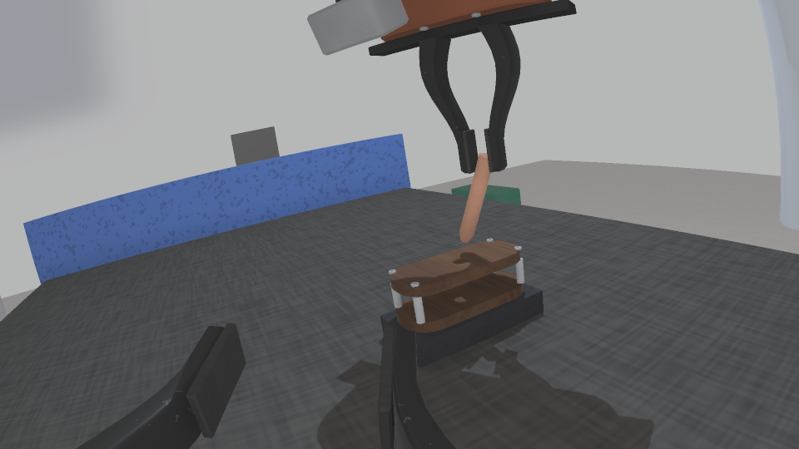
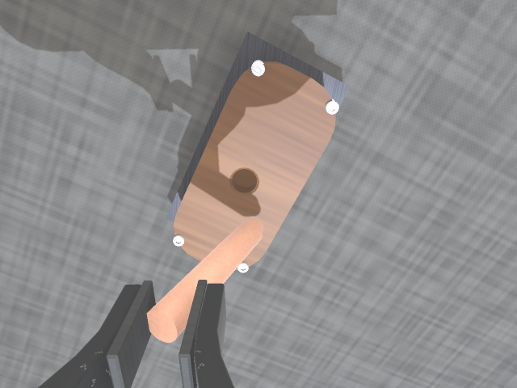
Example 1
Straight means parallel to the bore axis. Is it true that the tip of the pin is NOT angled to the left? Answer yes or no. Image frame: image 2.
yes

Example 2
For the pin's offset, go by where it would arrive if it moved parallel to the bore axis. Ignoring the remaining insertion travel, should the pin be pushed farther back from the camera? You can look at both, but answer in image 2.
No.

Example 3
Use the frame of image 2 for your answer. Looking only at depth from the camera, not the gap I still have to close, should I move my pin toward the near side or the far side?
Toward the near side.

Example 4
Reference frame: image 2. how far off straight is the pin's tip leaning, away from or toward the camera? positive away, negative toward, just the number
-2°

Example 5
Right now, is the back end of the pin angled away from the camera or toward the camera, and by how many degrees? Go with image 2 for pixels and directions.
Away from the camera, 2 degrees

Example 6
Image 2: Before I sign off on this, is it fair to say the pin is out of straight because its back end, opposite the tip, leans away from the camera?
Yes

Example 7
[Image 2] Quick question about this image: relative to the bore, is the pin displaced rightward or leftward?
It's displaced rightward.

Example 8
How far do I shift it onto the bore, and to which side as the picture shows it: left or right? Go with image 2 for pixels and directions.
5.8 mm to the left

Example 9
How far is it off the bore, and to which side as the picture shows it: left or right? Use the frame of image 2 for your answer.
5.8 mm to the right
